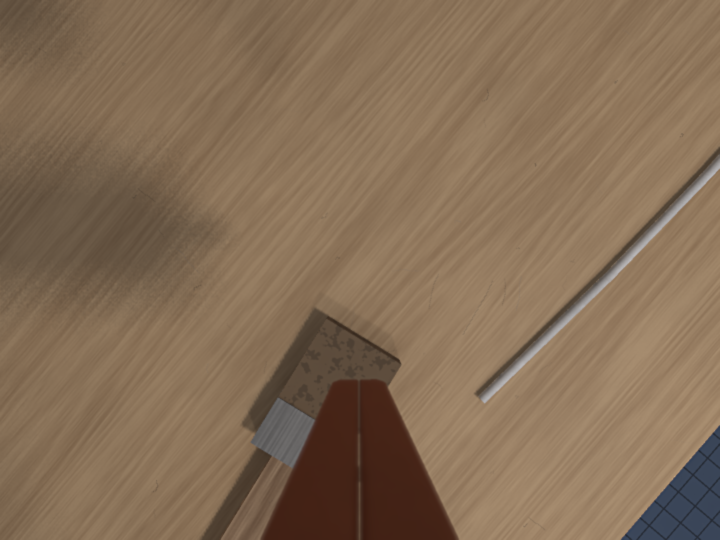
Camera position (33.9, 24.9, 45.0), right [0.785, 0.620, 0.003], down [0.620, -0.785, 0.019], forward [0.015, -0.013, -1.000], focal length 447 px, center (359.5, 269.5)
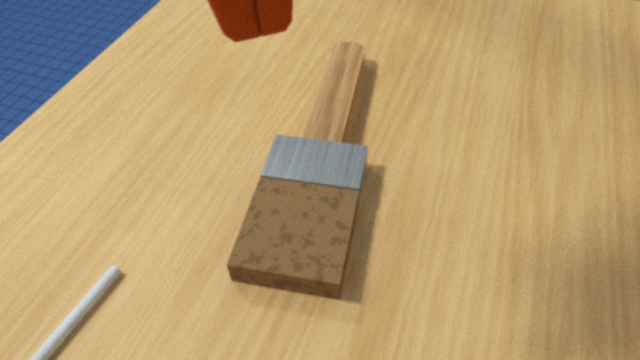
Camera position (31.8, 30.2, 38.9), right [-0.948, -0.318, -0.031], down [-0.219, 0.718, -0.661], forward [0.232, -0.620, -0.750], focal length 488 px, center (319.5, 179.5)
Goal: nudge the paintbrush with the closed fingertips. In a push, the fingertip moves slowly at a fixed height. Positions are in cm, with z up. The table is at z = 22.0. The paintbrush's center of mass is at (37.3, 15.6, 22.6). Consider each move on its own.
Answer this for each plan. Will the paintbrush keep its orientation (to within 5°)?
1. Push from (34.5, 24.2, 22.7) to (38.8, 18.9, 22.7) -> No.
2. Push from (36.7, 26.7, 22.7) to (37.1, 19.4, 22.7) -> Yes.
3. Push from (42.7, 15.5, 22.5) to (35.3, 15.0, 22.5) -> No.
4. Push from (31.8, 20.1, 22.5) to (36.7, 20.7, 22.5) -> No.
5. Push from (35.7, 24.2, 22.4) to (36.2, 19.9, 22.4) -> Yes.
